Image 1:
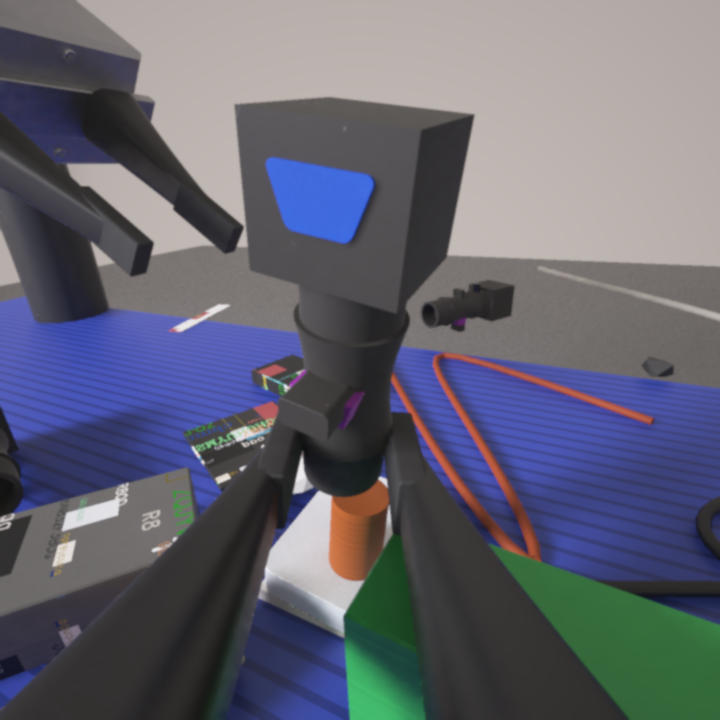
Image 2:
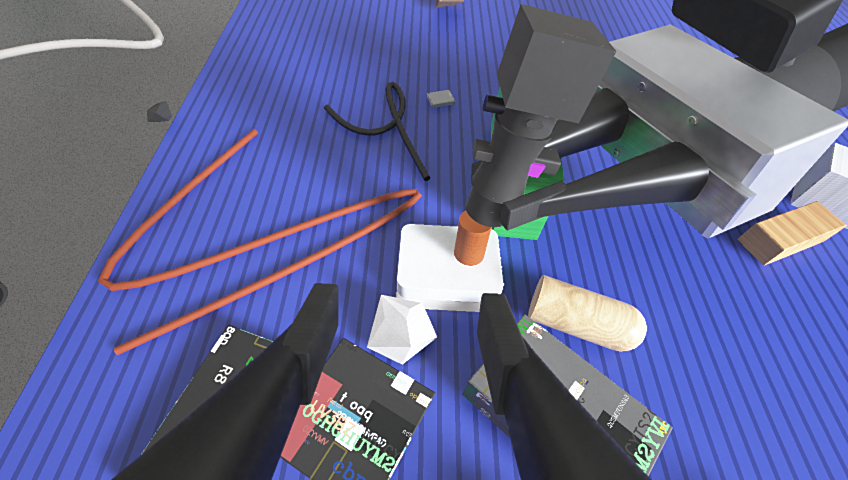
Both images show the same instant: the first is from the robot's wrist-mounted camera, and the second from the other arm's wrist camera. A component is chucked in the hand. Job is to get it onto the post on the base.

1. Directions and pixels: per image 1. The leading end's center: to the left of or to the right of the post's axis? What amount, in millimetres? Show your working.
Leading end at [342, 464], post at [360, 493]
Gap along the axis ≈ 12.2 mm
Pushed straight on, it lands at [340, 495]
Its miss has a component of 19.7 px left
Scale that way ≈ 3.2 px/mm
Offset = 19.7 / 3.2 = 6.2 mm
=> Left, 6.2 mm
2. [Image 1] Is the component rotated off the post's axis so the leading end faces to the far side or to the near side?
Far side
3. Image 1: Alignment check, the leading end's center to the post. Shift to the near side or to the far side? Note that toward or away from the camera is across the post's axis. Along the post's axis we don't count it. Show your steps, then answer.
Image 1: leading end at [342, 464], post at [360, 493]
Image 2: leading end at [487, 211], post at [476, 220]
Let g be the gap along the axis, d the offset away from image 1's camera, and s the offset to the right in image 1
s ≈ -6.1 mm
In image 1 it looks 7.8 mm out along the axis: 0.73 g + 0.69 d + 0.02 s = 7.8
In image 2 it looks 5.5 mm out along the axis: 0.71 g - 0.41 d + 0.58 s = 5.5
Solving: g = 12.0 mm, d = -1.2 mm
=> Far side
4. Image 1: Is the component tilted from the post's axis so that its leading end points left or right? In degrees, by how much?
0°
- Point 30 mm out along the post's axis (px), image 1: [367, 413]
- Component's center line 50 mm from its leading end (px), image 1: [351, 319]
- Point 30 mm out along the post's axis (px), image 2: [484, 178]
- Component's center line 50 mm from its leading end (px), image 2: [523, 126]
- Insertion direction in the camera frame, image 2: [-0.05, 0.66, 0.75]
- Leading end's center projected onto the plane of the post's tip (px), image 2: [483, 227]
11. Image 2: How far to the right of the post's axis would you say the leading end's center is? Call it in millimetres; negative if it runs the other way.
4.7
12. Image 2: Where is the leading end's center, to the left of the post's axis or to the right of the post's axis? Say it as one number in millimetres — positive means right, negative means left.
4.7
